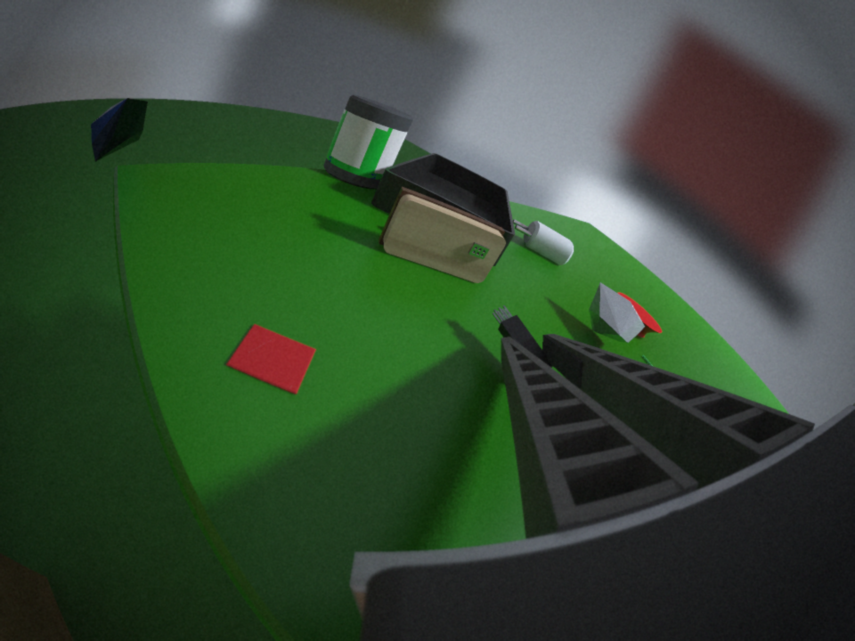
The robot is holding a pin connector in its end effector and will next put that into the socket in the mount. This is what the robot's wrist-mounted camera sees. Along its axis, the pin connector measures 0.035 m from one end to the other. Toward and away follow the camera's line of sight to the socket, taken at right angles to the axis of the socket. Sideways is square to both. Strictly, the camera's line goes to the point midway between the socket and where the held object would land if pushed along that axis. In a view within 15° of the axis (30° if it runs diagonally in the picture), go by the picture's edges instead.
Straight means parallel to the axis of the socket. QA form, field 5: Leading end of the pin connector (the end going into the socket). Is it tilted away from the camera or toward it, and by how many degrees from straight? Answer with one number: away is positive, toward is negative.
-26°
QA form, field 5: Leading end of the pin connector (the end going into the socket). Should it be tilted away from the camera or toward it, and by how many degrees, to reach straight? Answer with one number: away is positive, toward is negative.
26°
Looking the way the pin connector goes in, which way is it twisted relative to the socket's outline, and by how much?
Counterclockwise, 27°
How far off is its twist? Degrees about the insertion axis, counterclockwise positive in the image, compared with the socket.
+27
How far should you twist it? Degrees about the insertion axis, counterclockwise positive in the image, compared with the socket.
-27
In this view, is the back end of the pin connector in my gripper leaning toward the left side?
No
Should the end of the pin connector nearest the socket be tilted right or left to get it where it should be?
right
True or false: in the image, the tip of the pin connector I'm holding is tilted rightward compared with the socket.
False
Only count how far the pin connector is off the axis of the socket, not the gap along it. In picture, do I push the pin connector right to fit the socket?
Yes
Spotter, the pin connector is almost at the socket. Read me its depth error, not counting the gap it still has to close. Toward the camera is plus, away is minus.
-3.5 mm
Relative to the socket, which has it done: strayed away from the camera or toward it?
away
